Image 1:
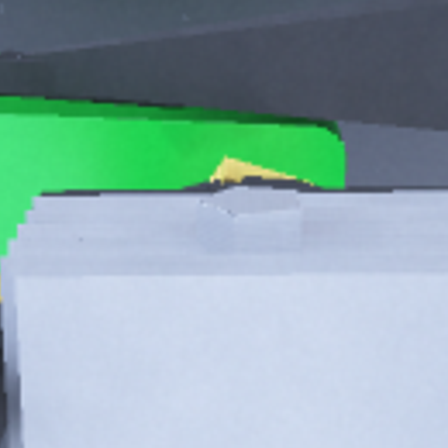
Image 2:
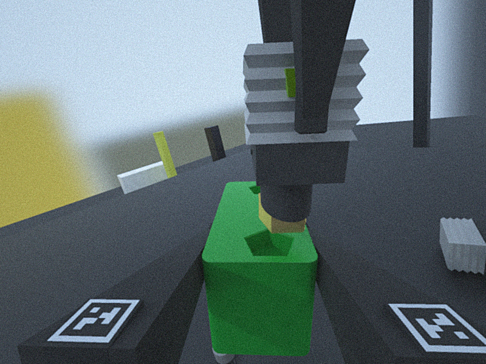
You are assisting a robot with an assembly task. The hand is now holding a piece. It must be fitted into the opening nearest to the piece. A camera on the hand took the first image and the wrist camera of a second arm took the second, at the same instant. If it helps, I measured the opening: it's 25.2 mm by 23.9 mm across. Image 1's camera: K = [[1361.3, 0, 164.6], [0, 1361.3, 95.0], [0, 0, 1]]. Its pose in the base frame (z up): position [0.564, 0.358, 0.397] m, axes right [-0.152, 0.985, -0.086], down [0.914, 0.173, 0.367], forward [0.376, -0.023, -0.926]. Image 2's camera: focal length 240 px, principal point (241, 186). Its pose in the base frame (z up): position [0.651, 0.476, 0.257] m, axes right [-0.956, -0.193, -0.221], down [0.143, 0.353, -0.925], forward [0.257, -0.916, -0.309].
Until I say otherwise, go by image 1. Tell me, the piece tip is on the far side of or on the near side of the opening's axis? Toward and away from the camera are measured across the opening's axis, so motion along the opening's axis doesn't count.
near side

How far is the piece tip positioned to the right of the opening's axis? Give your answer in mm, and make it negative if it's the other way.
0.6

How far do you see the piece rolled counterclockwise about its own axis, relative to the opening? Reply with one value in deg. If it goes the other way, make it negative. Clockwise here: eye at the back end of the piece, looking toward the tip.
3

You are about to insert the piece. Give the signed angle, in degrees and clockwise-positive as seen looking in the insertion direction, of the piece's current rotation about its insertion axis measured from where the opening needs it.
-3°
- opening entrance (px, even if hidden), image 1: (248, 247)
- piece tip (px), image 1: (251, 227)
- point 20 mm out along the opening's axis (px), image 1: (248, 286)
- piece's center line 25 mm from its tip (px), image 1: (252, 276)
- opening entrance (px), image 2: (269, 242)
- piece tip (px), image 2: (283, 222)
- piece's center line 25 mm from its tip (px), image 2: (285, 173)
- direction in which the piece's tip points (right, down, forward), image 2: [0.04, 0.93, 0.35]
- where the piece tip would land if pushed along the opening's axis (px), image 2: (283, 242)
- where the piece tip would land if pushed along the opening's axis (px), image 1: (251, 207)
